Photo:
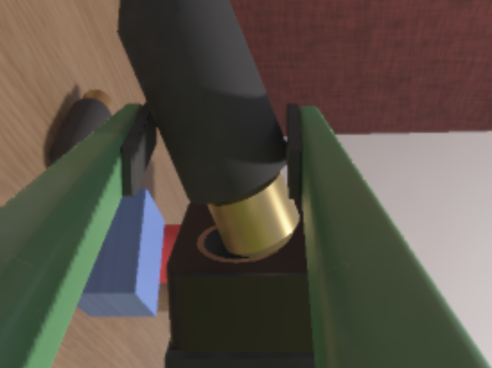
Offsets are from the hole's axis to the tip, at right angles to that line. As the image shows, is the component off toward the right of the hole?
Yes

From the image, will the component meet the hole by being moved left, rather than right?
Yes

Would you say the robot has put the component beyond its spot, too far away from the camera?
No

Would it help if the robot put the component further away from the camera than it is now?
Yes

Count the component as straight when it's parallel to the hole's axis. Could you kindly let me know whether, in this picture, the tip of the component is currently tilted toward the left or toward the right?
The tip is tilted toward the right.

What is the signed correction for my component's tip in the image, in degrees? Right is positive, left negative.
-18.8°

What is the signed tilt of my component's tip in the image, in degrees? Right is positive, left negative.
18.8°
